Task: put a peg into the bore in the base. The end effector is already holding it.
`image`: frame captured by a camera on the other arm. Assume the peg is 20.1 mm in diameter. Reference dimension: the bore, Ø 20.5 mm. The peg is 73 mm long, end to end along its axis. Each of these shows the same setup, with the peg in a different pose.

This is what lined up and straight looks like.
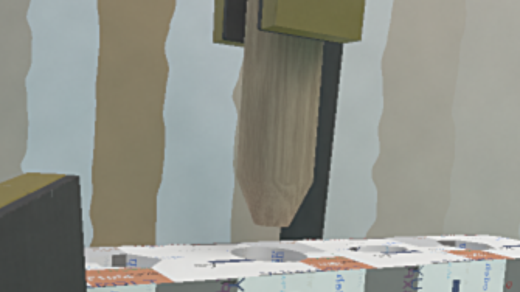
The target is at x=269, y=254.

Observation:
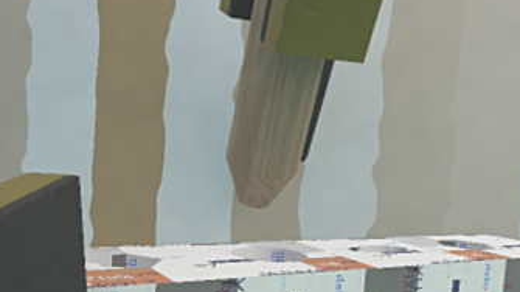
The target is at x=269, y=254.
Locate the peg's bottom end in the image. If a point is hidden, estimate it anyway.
x=253, y=200

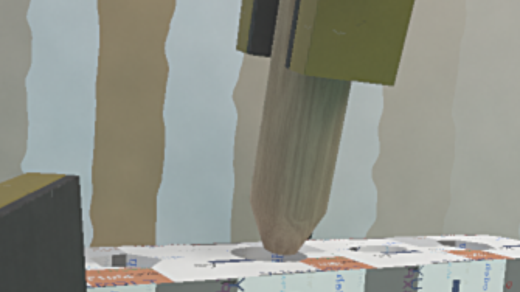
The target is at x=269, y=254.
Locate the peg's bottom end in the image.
x=280, y=248

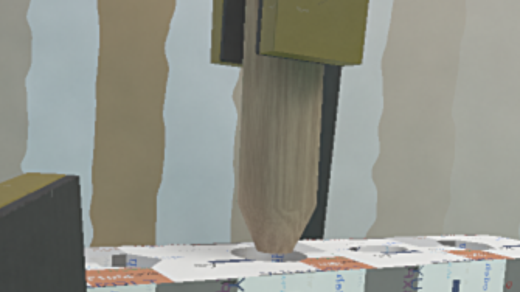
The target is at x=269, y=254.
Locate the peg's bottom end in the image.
x=274, y=250

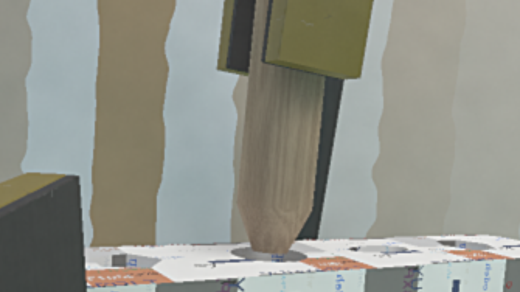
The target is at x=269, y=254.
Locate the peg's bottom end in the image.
x=269, y=251

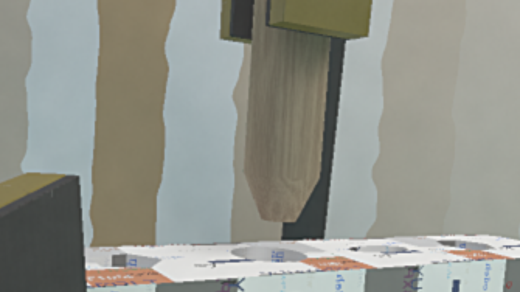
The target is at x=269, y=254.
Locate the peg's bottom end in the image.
x=278, y=219

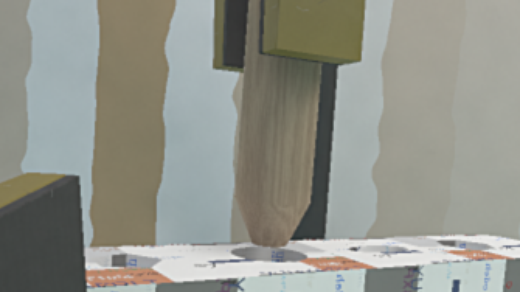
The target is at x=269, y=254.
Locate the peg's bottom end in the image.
x=269, y=244

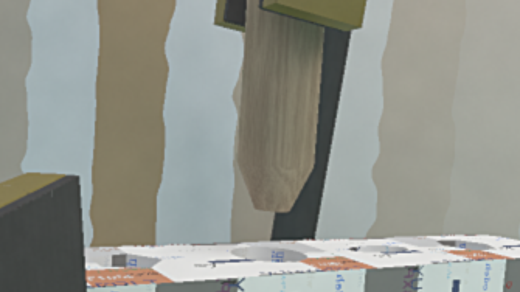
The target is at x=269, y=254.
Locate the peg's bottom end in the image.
x=272, y=209
